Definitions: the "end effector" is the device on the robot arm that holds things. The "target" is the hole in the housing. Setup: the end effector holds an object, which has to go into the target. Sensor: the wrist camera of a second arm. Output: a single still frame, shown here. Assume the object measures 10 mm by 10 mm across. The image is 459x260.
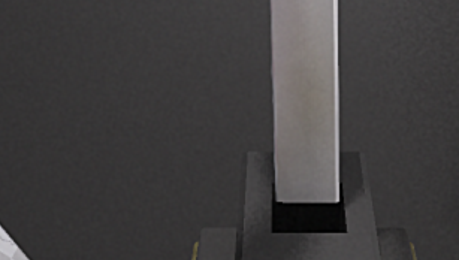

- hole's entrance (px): (308, 206)
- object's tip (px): (308, 186)
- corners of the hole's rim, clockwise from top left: (271, 182), (342, 182), (347, 232), (271, 232)
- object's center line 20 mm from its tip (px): (305, 71)
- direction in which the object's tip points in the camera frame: [0.03, 0.95, 0.30]
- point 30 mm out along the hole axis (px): (312, 45)
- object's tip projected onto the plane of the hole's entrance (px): (308, 193)

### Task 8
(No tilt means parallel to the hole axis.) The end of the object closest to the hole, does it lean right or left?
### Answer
It leans right.

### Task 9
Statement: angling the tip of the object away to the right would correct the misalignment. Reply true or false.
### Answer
false

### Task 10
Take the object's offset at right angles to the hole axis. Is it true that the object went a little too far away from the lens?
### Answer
Yes

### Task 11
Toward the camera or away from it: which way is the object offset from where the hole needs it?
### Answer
Away

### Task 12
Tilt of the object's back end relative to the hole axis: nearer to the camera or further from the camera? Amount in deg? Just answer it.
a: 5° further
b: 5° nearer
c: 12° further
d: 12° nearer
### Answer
c

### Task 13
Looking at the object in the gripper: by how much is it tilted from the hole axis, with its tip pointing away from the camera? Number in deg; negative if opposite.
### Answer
-12

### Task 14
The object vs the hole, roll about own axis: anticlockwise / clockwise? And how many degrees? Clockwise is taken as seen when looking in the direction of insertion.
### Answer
4° clockwise

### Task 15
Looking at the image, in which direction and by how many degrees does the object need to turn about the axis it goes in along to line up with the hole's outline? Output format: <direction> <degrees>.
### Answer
counterclockwise 4
